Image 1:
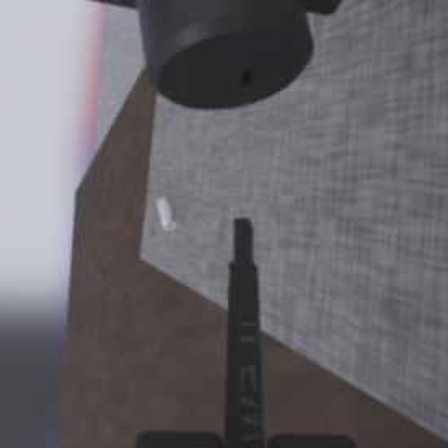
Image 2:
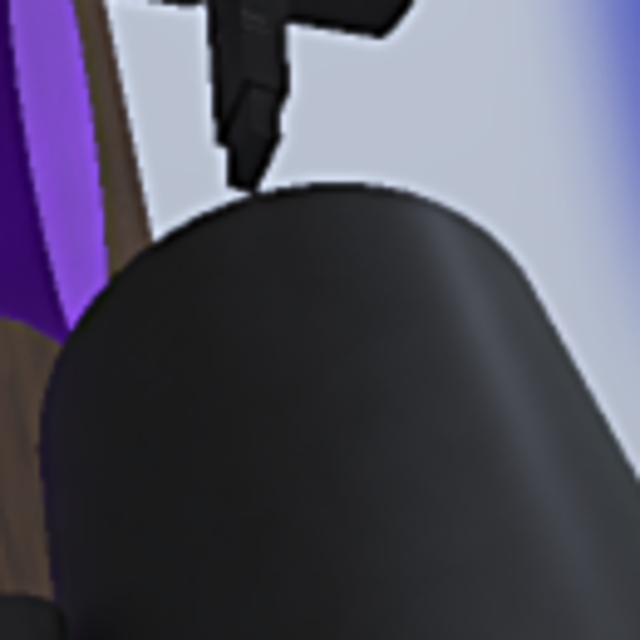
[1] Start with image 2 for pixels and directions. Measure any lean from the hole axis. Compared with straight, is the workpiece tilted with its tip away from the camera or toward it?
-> It's tilted with its tip toward the camera.
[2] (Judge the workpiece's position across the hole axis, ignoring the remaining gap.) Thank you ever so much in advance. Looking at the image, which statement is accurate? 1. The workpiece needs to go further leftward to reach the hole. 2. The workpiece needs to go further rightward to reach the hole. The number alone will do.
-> 1
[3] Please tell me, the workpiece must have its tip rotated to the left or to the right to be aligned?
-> To the right.
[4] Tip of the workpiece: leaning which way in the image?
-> Left
